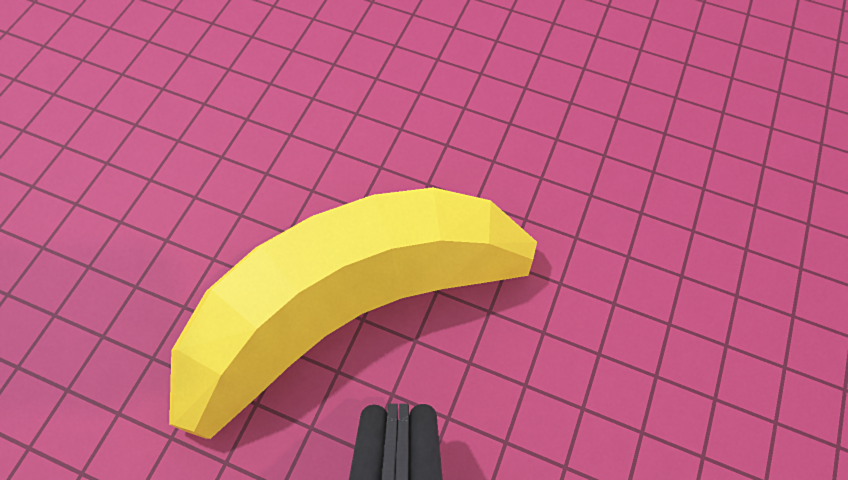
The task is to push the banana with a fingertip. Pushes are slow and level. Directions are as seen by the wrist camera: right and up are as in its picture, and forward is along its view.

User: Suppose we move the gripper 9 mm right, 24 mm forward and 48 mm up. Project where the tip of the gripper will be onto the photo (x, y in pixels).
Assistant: (435, 218)

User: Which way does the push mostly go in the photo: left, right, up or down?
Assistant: up

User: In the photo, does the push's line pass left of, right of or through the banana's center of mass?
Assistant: Right of it

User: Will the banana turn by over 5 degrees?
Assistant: Yes.

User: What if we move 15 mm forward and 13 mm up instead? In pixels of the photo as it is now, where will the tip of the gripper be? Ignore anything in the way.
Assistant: (401, 354)

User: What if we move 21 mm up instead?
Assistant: (398, 333)

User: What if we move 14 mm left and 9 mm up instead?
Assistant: (336, 384)
